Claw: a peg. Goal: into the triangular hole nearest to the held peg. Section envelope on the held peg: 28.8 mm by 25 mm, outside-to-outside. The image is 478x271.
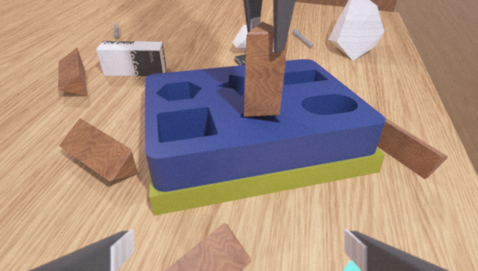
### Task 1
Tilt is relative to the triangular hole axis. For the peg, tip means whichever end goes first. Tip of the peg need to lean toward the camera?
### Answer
Yes
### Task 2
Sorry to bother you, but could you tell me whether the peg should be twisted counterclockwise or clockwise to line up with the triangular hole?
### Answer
Clockwise
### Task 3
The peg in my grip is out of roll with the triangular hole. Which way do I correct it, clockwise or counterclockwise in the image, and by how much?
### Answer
Clockwise, by 21°.
